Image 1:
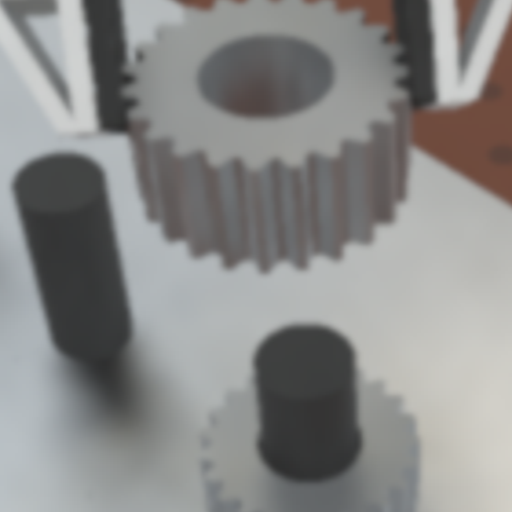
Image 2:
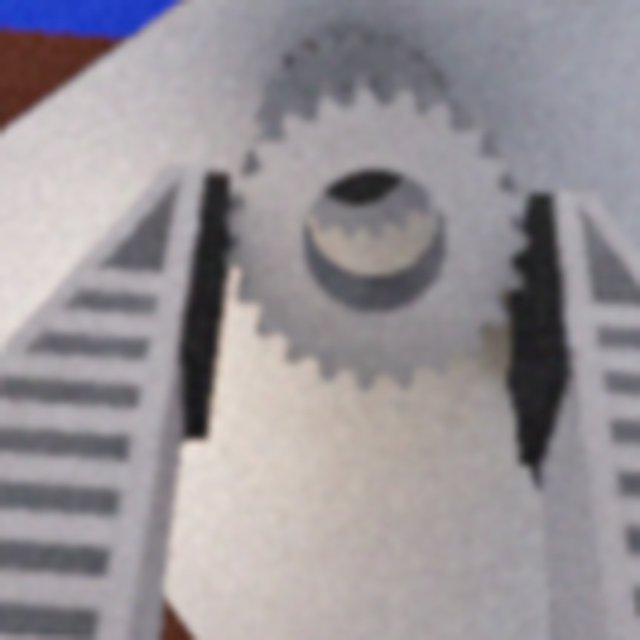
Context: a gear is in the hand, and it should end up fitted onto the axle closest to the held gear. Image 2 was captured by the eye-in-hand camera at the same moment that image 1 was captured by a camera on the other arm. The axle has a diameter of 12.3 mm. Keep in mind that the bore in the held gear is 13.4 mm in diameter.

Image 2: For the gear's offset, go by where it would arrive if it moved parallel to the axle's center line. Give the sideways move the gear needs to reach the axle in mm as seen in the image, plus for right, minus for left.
-1.9 mm

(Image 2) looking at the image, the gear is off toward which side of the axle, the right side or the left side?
the right side

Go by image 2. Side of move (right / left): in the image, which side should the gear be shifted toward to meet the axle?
Left
